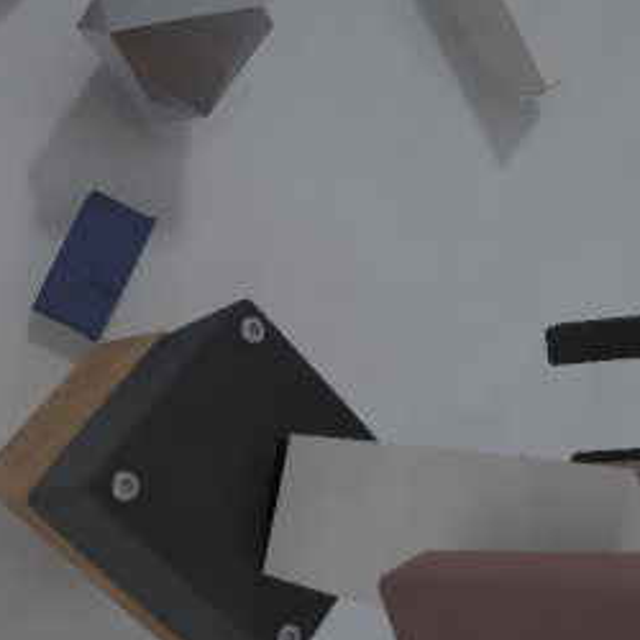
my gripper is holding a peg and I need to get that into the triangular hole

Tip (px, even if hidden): [305, 509]
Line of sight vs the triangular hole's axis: 33°
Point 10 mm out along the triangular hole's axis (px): [330, 508]
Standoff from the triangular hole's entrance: 4.2 mm
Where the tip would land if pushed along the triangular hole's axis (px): [293, 510]
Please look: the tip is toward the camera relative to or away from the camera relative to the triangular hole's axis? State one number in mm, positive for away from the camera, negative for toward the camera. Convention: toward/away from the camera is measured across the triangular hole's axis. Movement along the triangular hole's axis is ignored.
-1.9
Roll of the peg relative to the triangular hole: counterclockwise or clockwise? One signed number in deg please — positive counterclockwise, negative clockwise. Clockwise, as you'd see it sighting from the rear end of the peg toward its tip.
+2
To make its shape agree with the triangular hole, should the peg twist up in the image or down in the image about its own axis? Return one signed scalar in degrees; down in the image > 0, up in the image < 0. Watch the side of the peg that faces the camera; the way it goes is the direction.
-2
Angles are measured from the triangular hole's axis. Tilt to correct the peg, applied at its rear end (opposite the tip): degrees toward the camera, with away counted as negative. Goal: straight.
2°
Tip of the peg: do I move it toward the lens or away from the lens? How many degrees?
Away from the lens, 2°
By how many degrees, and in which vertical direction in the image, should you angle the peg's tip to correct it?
9° down
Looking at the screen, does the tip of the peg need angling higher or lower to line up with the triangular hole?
Lower
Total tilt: 9°
